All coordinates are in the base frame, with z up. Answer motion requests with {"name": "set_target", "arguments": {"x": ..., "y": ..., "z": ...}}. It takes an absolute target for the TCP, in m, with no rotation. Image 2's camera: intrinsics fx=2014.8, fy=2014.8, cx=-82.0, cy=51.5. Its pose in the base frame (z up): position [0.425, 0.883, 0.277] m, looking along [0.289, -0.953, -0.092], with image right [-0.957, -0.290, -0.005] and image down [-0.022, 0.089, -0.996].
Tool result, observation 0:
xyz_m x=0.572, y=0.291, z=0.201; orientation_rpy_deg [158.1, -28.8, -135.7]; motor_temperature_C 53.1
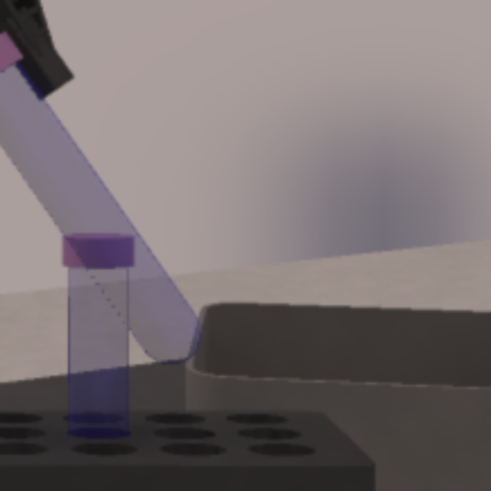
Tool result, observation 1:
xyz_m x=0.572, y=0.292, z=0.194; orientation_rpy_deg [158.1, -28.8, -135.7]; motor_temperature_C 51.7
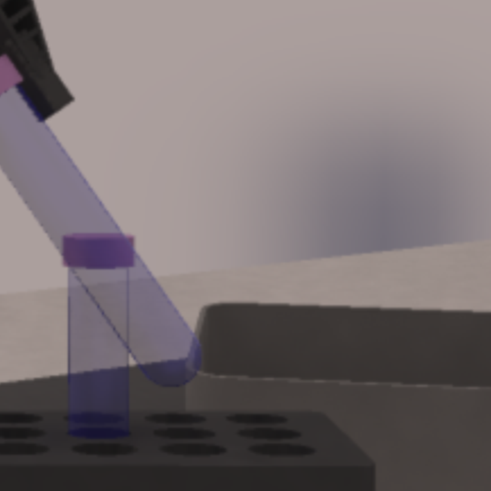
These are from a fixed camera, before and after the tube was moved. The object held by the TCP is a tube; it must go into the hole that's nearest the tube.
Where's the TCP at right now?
x=0.572, y=0.292, z=0.194
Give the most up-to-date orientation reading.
[158.1, -28.8, -135.7]
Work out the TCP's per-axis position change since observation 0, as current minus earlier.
x=0.000, y=0.001, z=-0.007
